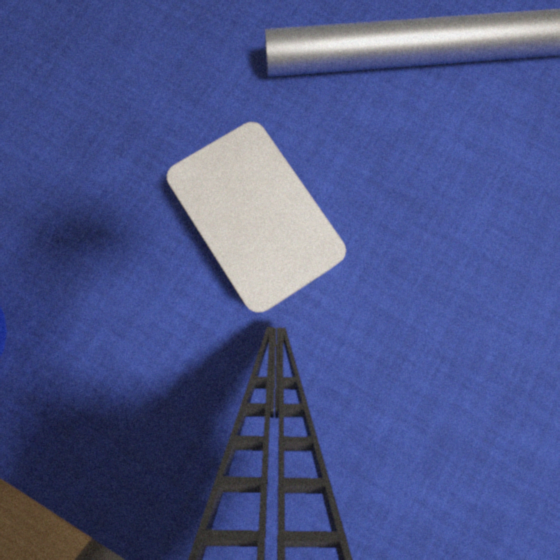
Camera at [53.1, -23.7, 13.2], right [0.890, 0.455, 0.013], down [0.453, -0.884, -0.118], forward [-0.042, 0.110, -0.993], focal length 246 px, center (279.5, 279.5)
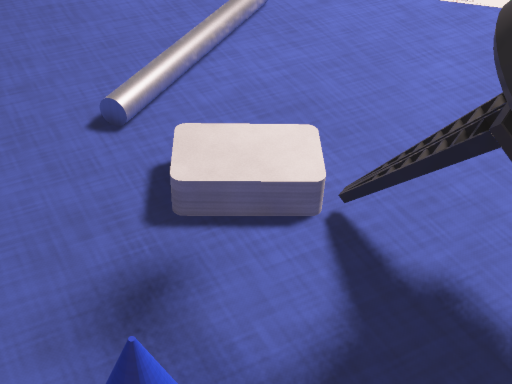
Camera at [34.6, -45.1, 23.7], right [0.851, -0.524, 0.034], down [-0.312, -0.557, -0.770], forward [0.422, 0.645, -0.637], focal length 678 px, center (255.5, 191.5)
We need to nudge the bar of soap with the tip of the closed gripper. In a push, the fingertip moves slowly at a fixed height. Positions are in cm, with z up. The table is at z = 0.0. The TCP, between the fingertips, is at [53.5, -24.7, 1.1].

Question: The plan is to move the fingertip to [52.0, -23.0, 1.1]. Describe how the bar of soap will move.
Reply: It slides along with almost no turn.

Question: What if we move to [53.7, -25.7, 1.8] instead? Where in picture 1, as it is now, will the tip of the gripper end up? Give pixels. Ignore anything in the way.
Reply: [270, 354]
